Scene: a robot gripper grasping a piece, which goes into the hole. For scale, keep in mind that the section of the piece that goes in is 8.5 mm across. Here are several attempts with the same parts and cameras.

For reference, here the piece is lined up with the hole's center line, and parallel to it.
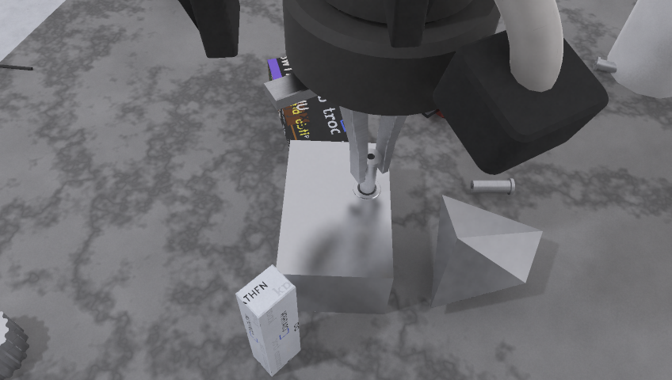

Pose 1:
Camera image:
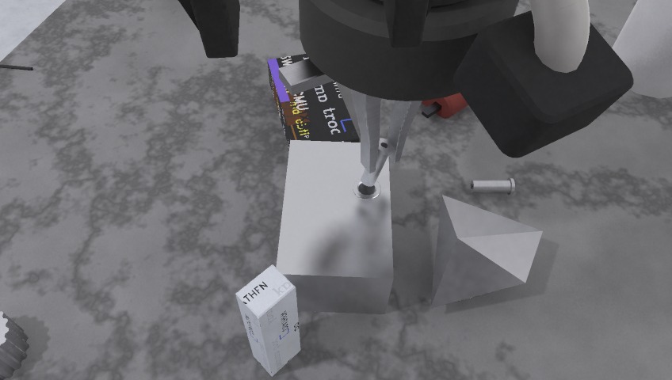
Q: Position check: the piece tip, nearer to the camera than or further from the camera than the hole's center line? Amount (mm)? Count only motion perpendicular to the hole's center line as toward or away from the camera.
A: 0.1 mm further
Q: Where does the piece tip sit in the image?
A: [367, 181]
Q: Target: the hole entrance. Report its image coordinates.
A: [367, 187]

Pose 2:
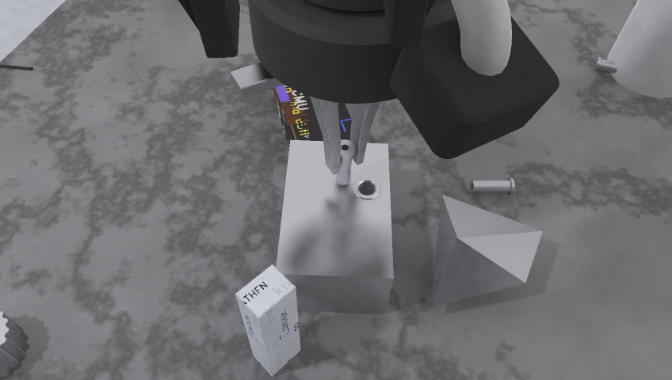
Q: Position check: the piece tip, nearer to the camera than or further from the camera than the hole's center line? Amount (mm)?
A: 3.5 mm further
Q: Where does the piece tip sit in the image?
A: [343, 179]
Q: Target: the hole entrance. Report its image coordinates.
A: [367, 187]
